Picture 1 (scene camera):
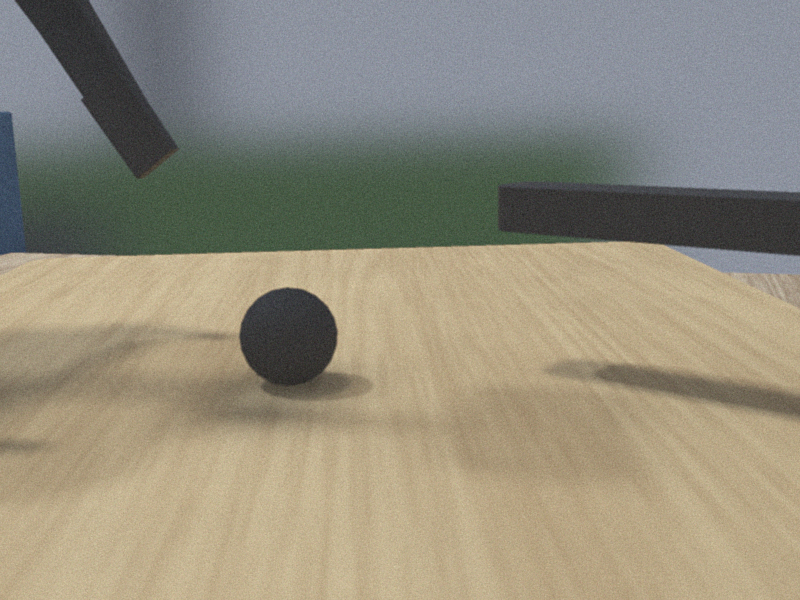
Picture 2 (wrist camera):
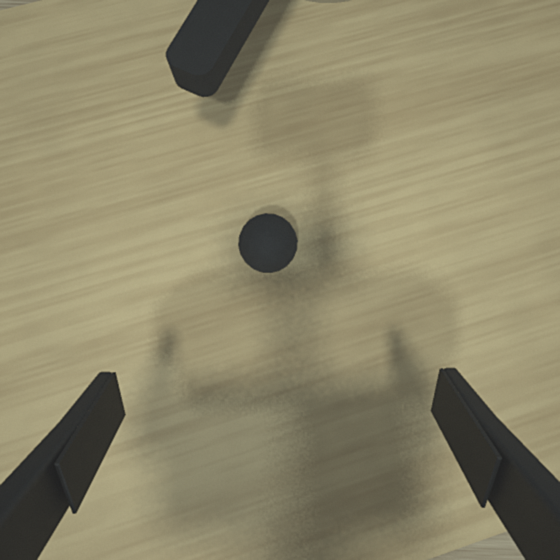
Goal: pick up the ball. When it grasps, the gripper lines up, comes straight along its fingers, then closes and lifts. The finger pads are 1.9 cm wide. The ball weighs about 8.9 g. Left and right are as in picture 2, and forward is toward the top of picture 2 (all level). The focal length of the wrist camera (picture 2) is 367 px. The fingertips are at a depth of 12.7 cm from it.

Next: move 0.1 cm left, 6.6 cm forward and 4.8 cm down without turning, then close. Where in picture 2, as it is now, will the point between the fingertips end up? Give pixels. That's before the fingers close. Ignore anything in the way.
(275, 245)

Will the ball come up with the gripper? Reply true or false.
true

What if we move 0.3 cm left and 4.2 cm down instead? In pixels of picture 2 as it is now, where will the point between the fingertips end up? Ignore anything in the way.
(272, 381)
